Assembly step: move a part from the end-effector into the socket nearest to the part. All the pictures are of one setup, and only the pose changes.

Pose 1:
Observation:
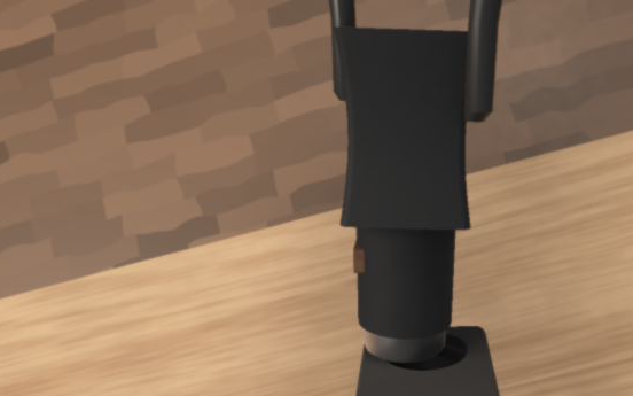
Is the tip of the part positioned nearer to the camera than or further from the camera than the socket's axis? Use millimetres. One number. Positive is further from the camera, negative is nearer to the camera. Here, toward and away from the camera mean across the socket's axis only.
2.0
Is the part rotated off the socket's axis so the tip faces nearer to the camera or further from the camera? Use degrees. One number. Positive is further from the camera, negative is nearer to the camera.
0
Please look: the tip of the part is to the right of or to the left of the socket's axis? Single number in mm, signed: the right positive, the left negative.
-5.3
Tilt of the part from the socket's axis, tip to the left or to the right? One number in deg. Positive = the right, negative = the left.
-3

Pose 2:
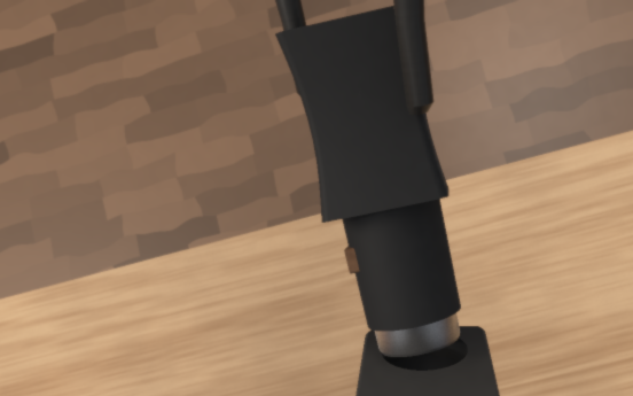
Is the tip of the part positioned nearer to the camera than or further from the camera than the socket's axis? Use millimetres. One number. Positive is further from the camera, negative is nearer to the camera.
-1.8
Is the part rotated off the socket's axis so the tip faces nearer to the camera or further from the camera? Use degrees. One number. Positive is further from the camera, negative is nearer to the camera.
-10
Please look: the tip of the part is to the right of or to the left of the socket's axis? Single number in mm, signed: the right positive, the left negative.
-1.1
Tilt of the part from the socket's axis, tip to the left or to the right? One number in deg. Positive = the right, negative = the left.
10

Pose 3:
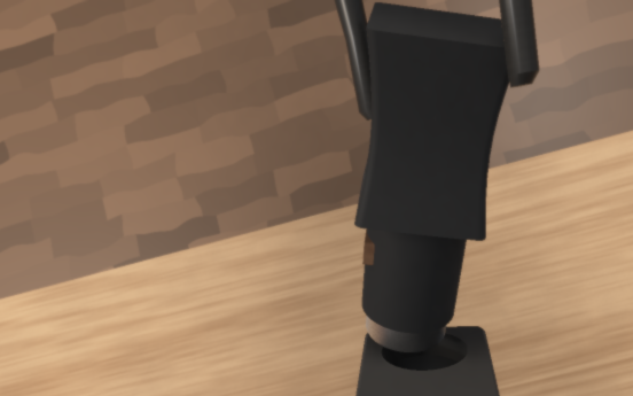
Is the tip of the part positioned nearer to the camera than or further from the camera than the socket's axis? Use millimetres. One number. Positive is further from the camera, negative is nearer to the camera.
5.9
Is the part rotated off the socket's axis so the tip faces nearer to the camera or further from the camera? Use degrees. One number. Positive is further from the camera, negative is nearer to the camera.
10
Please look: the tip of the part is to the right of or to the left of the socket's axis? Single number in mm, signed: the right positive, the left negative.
-4.9
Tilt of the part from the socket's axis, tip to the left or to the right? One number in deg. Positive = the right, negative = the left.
-8

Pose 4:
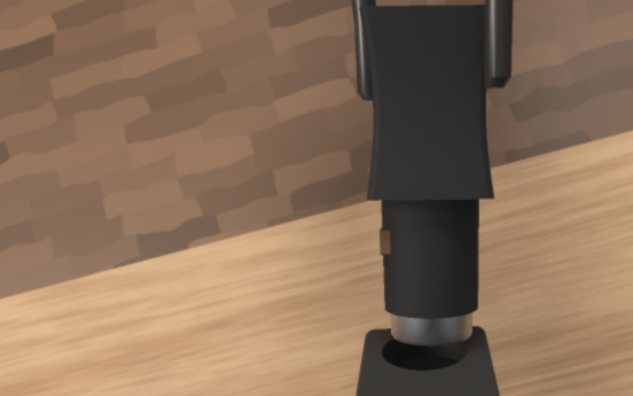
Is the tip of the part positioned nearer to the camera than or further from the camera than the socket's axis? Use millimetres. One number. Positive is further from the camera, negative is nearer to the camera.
1.8
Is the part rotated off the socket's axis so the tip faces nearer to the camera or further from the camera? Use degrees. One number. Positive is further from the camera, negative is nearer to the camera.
-10
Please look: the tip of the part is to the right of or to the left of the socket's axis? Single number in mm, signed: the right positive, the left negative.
2.0
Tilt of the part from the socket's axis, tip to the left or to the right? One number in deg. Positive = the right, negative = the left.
-1

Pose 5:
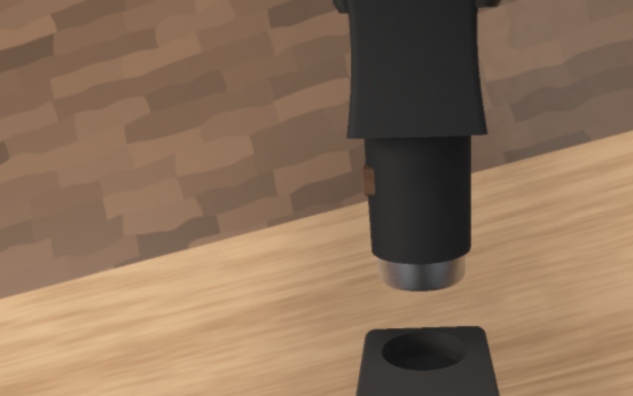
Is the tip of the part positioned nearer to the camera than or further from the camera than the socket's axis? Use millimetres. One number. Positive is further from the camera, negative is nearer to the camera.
0.0
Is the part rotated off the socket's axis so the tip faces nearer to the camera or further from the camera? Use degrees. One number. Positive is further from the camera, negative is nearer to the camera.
0
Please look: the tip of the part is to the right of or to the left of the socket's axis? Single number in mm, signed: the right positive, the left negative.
0.0
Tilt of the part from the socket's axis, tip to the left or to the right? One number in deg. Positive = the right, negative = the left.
0

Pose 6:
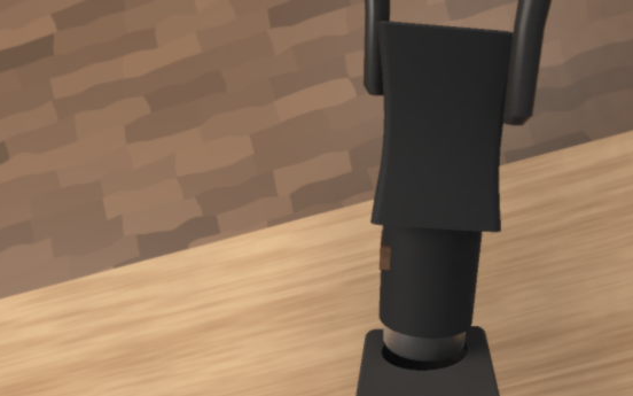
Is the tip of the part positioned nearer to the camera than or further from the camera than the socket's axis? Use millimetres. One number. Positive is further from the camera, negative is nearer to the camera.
1.9
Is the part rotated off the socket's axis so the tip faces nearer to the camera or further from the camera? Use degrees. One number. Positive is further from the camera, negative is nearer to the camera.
1
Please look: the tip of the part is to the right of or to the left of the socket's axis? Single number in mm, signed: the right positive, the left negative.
-0.2
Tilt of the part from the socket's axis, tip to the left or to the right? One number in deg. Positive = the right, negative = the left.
-6

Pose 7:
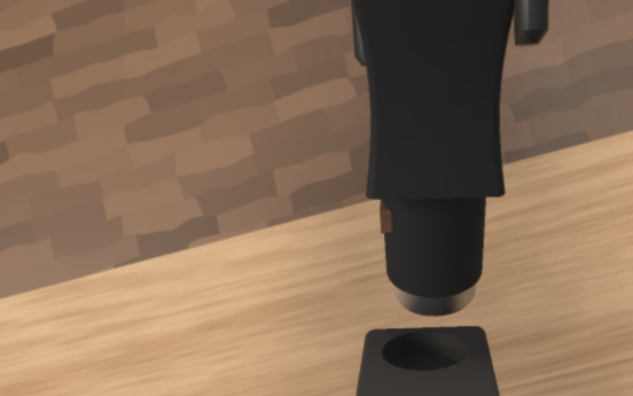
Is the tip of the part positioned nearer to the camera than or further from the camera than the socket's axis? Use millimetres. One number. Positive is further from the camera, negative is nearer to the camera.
5.3
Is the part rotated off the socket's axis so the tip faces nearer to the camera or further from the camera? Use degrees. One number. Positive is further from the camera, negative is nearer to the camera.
16
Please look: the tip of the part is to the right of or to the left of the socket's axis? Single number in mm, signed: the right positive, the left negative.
3.0
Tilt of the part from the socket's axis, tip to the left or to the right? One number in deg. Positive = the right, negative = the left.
-1

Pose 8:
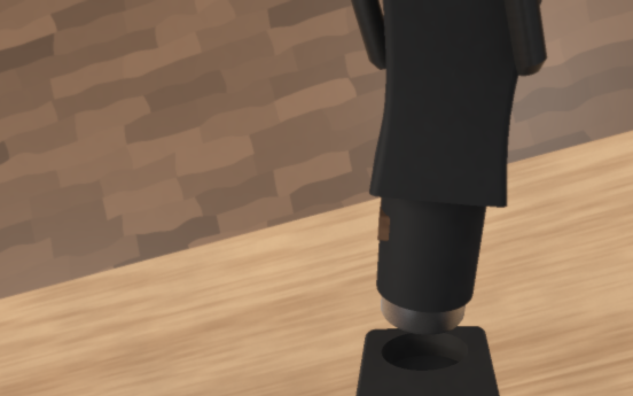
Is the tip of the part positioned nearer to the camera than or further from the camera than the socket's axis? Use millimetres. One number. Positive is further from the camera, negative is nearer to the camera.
0.1
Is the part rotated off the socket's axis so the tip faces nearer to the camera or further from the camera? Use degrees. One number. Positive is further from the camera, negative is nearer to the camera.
7
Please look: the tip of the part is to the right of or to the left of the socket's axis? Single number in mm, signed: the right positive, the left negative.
-0.3
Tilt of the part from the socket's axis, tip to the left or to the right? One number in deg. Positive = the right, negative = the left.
-7
